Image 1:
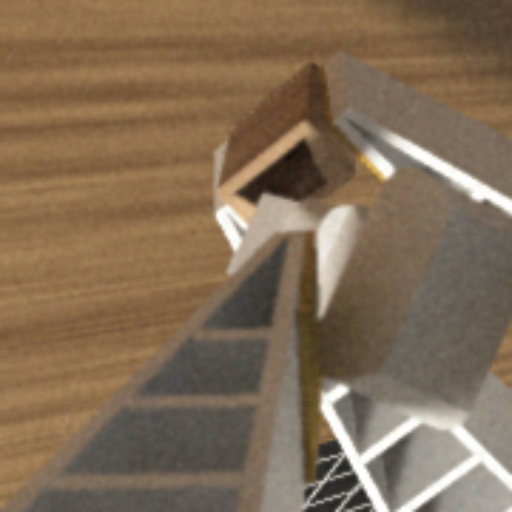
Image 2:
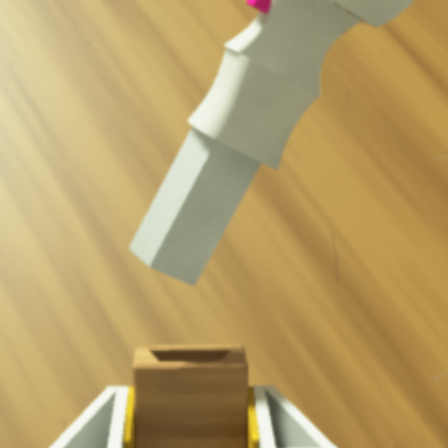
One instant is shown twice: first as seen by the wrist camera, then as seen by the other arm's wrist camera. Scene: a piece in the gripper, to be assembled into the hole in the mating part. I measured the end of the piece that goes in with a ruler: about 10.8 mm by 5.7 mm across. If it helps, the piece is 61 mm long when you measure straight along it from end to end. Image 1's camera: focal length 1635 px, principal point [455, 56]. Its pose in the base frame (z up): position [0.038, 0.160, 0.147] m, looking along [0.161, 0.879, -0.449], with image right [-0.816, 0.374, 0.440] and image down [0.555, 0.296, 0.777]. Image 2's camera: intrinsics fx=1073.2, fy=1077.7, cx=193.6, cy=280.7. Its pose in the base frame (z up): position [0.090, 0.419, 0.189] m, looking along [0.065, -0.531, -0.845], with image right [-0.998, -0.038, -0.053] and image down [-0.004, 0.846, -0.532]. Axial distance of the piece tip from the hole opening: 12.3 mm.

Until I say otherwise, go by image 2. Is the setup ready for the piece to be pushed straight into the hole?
No. Swing the piece's back end 29 deg left, pivoting on its leading end. Roll it 19 deg clockwise, as seen from its back end. Shift the piece 3.3 mm right. Then slide it straight in.
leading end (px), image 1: [262, 241]
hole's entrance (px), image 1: [285, 184]
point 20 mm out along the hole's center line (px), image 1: [276, 252]
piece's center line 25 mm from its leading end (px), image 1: [329, 264]
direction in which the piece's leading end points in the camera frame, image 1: [-0.40, 0.00, 0.91]
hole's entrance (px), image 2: [190, 354]
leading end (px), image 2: [166, 270]
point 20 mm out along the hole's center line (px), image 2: [188, 215]
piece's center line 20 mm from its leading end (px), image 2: [234, 143]
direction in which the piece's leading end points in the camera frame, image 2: [-0.47, 0.86, 0.18]
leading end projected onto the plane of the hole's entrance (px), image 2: [167, 355]
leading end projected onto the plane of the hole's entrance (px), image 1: [269, 200]
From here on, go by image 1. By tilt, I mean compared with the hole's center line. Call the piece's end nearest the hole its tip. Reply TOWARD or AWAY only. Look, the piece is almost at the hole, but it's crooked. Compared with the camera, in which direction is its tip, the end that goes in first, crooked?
AWAY
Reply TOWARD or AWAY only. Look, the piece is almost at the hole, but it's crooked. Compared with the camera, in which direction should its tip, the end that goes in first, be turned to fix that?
TOWARD
